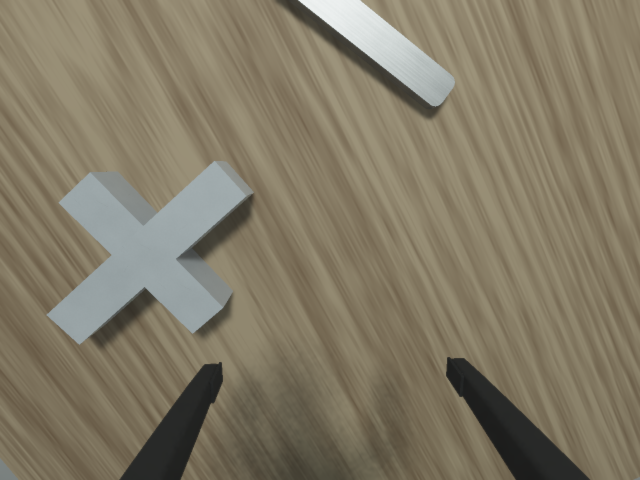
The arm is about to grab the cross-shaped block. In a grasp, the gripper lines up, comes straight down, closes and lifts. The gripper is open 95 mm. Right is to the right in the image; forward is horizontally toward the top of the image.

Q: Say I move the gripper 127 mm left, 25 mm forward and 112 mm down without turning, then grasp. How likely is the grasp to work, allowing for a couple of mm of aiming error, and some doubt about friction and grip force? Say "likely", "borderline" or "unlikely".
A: likely
